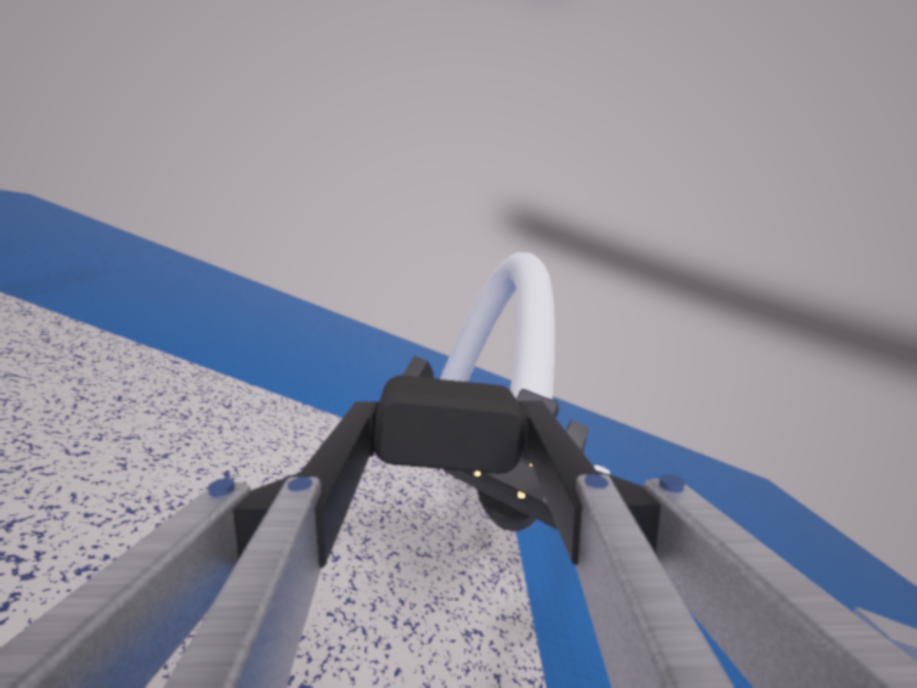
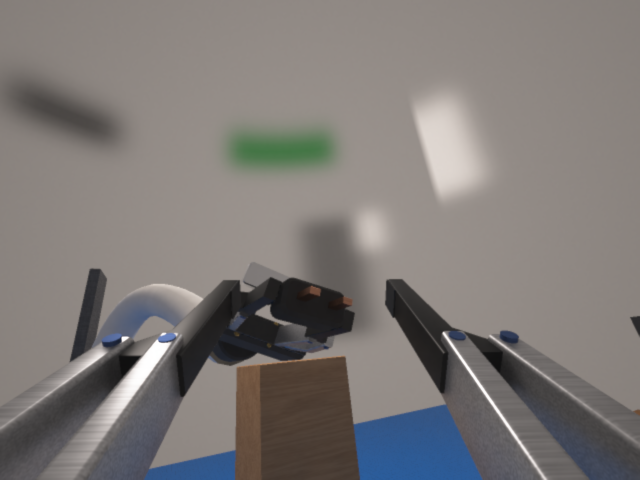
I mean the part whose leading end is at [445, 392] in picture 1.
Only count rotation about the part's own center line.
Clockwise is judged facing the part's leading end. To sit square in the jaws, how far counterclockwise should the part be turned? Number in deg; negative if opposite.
-7

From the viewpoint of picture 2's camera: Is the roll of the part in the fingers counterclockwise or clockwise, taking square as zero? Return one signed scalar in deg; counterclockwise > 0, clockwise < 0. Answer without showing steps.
7

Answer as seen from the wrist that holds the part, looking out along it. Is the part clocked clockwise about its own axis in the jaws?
Yes
